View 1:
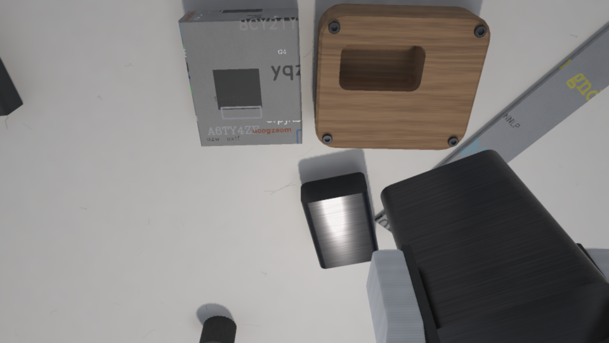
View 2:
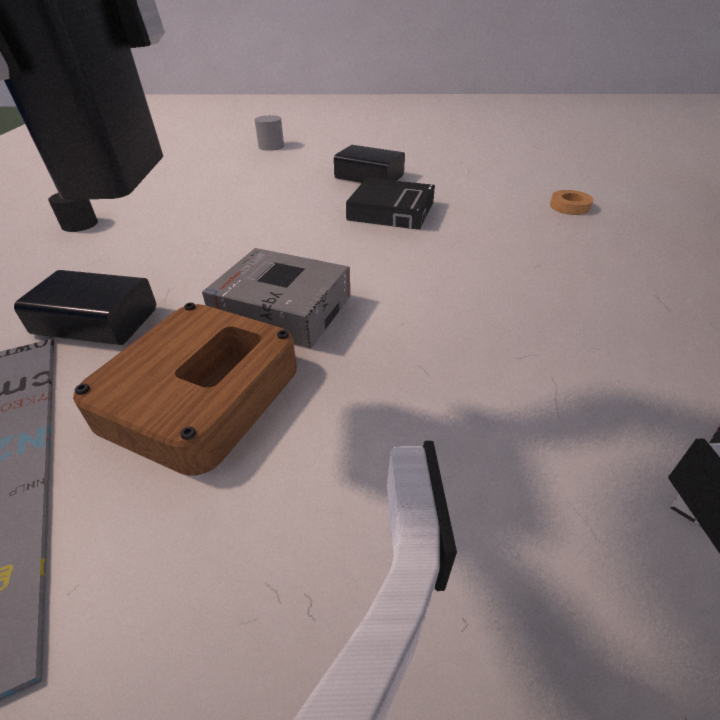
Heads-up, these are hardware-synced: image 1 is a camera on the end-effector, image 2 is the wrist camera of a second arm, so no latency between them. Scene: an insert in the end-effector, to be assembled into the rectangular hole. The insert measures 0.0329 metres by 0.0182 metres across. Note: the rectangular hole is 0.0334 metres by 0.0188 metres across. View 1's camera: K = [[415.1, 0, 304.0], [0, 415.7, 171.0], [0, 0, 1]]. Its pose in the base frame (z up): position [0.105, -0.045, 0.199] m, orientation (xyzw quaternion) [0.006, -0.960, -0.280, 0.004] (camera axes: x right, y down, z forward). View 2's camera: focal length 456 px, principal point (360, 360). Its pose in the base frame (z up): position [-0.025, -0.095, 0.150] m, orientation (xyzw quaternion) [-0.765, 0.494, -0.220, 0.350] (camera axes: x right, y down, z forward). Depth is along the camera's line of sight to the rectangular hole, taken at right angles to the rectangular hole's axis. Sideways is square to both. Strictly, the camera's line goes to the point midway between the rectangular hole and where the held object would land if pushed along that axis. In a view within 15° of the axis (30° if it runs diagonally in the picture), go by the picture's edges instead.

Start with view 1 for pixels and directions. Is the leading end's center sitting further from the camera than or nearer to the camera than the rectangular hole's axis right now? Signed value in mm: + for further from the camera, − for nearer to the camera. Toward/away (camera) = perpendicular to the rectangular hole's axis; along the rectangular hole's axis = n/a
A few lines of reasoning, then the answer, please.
View 1: leading end at (443, 193), rectangular hole at (381, 68)
View 2: leading end at (116, 174), rectangular hole at (220, 354)
Let g be the gap along the axis, d the offset away from view 1's camera, and s the offset to the right in view 1
s ≈ 0.1 mm
In view 1 it looks 38.2 mm out along the axis: 0.36 g + 0.93 d = 38.2
In view 2 it looks 55.9 mm out along the axis: 0.79 g + 0.17 d - 0.6 s = 55.9
Solving: g = 67.6 mm, d = 14.9 mm
Final answer: 14.9
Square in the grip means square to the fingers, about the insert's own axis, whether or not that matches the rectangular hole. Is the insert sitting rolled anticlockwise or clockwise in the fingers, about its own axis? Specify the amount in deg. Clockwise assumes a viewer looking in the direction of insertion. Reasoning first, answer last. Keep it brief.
Across its leading end, its midline runs from (386, 213) to (502, 172)
Square in the fingers, that would run from (384, 193) to (501, 193)
So it's rolled about 25° anticlockwise
Final answer: 25 degrees anticlockwise
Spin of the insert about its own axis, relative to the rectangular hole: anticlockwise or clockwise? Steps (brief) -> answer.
Across its leading end, its midline runs from (386, 213) to (502, 172)
Matched to the rectangular hole, that would run from (384, 193) to (501, 193)
So it's rolled about 25° anticlockwise
Final answer: Anticlockwise
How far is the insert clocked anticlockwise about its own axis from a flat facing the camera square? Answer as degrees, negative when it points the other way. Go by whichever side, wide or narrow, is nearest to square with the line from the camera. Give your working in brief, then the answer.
Across its leading end, its midline runs from (386, 213) to (502, 172)
Square to the camera, that would run from (389, 219) to (500, 165)
So it's rolled about 9° clockwise
Final answer: -9
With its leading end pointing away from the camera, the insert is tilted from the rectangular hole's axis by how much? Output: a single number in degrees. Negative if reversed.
-1
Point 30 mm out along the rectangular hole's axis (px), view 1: (395, 97)
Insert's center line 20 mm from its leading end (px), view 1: (470, 242)
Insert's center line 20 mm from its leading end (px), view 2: (85, 93)
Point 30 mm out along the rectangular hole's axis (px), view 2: (201, 287)
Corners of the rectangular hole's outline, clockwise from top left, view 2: (170, 375), (227, 324), (265, 336), (211, 390)
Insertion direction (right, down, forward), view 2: [0.01, 0.75, 0.66]
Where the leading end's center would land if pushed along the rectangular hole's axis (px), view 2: (181, 358)
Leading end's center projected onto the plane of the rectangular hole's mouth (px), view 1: (396, 97)
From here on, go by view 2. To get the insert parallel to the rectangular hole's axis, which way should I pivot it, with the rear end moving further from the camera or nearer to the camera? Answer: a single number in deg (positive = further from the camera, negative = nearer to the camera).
1
